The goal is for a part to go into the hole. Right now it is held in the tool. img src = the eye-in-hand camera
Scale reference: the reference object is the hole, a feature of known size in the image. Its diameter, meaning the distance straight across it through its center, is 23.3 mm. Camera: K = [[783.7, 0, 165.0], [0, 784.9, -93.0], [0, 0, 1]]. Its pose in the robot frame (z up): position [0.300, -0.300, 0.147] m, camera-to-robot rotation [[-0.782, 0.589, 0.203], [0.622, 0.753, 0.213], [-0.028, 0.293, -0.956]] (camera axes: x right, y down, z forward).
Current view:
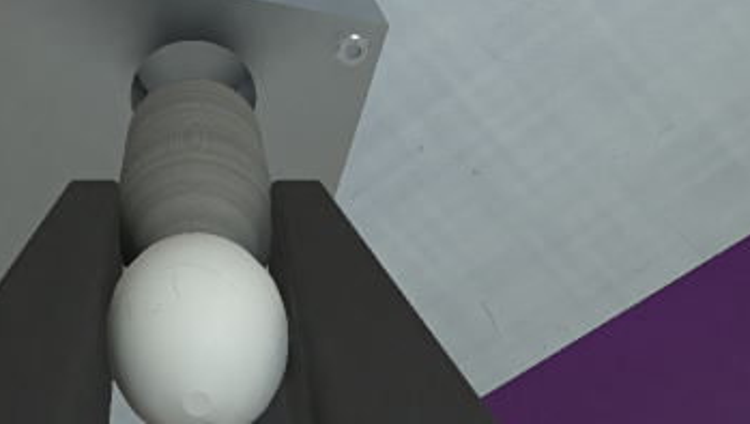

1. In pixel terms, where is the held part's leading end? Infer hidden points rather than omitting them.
(193, 139)
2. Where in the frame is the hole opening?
(193, 97)
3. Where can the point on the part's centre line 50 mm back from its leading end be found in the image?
(197, 362)
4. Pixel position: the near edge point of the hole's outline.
(192, 40)
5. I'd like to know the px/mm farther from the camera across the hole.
4.8
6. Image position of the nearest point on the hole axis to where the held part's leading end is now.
(193, 140)
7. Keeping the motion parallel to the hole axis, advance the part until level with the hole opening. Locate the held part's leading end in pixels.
(193, 97)
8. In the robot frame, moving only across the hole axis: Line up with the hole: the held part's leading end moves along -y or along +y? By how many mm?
0.0 mm
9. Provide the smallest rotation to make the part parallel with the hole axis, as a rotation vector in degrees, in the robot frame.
[-6, 4, 0]
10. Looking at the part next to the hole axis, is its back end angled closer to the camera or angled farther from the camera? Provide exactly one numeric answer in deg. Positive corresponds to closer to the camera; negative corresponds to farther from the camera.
7
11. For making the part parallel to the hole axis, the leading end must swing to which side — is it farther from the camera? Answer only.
No
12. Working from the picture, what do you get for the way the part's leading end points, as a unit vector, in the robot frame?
[0.07, 0.10, -0.99]
